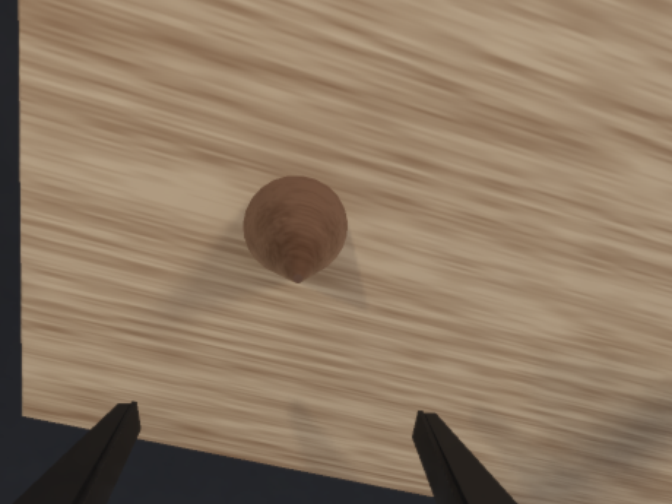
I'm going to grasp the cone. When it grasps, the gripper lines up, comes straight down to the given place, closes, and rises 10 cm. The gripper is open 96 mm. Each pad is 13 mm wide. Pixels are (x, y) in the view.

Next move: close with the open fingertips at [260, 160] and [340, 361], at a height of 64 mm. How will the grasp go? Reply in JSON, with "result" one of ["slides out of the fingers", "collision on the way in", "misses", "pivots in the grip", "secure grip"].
{"result": "secure grip"}
